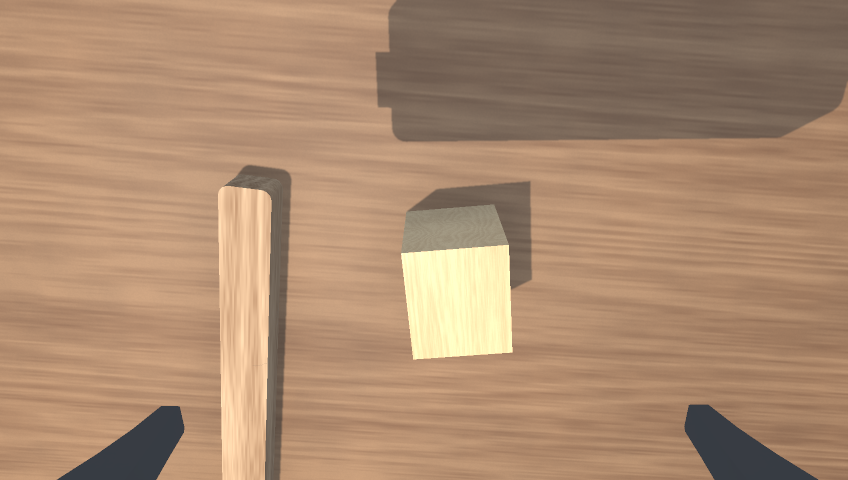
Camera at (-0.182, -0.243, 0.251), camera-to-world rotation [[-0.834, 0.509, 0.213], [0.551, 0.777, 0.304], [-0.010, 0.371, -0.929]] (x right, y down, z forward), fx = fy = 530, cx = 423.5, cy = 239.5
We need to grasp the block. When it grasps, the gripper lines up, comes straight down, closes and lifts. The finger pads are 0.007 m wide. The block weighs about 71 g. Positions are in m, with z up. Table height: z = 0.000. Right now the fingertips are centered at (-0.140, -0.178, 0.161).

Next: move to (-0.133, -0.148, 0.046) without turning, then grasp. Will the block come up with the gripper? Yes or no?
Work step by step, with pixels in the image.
Open fingertips: (332, 291) and (579, 290)
Their height above the table: 0.046 m
Way in: clear.
The fingers overlap it by 0.007 m from their tips.
Width at the pads: 0.043 m
Once gripped, the pads press on it about 5° from head-on.
Weight: about 71 g
Center of mass: (455, 277), 0.003 m horizontally from the middle of where it's gripped
The pads can hold that.
Answer: Yes
